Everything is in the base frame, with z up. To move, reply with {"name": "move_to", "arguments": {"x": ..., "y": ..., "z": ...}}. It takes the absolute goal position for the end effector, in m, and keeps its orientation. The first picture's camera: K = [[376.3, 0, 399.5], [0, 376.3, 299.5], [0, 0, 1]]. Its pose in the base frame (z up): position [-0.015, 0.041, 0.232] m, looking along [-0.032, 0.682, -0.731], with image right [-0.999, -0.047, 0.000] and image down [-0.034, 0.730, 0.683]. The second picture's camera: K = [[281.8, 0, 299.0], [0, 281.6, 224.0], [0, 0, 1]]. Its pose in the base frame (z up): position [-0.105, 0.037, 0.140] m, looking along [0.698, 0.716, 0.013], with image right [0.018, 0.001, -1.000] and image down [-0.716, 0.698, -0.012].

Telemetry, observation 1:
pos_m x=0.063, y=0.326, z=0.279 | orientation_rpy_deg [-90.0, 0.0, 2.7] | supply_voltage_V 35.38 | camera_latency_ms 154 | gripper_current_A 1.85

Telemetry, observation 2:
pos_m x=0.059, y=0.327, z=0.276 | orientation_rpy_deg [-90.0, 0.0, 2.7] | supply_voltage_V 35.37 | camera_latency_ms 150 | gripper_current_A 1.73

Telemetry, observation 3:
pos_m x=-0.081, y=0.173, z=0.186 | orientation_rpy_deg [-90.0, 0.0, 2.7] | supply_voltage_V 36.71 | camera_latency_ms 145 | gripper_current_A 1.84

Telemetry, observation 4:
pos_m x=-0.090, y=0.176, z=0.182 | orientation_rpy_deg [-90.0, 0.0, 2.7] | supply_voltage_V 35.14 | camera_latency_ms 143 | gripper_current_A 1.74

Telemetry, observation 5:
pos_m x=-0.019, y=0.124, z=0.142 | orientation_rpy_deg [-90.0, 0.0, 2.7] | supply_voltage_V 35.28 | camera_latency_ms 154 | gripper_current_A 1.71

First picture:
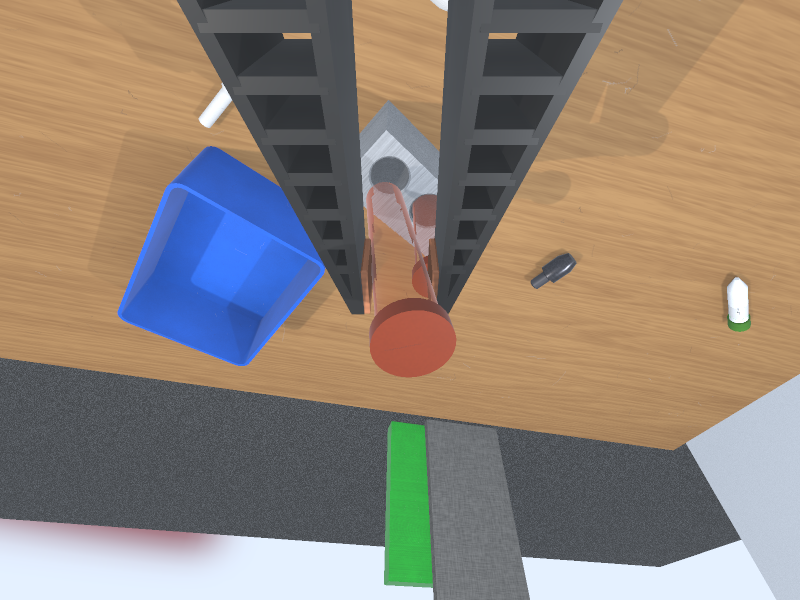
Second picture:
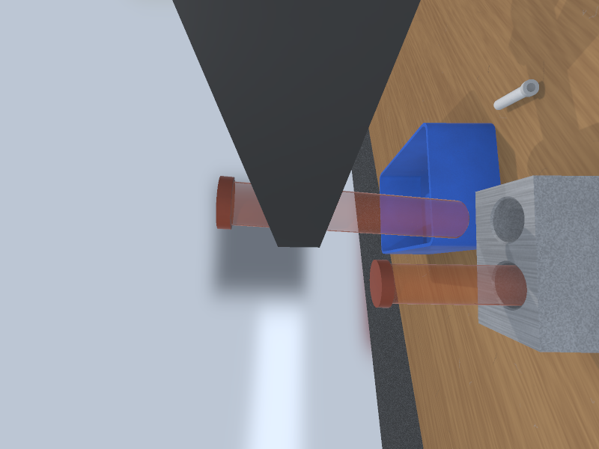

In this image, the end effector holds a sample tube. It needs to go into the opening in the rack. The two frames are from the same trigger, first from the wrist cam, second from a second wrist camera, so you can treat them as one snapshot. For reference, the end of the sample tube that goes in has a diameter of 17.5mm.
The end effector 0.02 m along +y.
{"name": "move_to", "arguments": {"x": -0.019, "y": 0.144, "z": 0.142}}
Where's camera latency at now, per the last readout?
154 ms
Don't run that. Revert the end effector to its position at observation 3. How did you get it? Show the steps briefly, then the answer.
Now at x=-0.019, y=0.124, z=0.142
Move by x=-0.062, y=0.049, z=0.044
x: -0.019 - 0.062 = -0.081
y: 0.124 + 0.049 = 0.173
z: 0.142 + 0.044 = 0.186
=> {"name": "move_to", "arguments": {"x": -0.081, "y": 0.173, "z": 0.186}}
